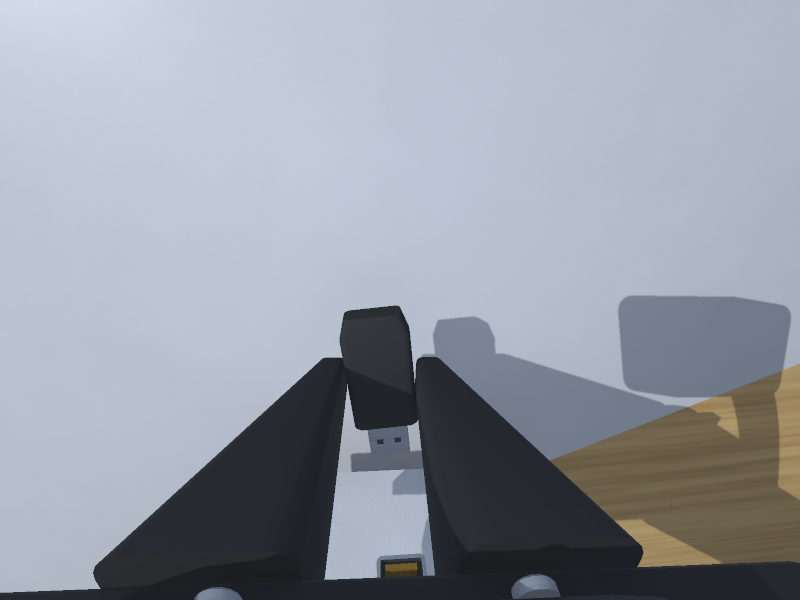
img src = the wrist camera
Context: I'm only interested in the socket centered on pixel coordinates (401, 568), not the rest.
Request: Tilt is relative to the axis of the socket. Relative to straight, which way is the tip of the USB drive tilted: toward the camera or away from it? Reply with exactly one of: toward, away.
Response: toward
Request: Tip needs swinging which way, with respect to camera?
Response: Away from the camera.
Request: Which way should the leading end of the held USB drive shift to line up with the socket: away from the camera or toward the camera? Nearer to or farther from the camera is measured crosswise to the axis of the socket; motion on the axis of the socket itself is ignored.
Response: toward
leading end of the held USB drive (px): (390, 449)
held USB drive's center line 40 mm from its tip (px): (375, 337)
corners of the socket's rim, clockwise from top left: (380, 560), (421, 557), (423, 576), (380, 579)
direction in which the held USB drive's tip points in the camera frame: [0.09, 0.92, 0.37]
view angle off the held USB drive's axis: 44.7 degrees
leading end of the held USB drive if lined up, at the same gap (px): (404, 508)
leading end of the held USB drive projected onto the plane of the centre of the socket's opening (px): (389, 505)
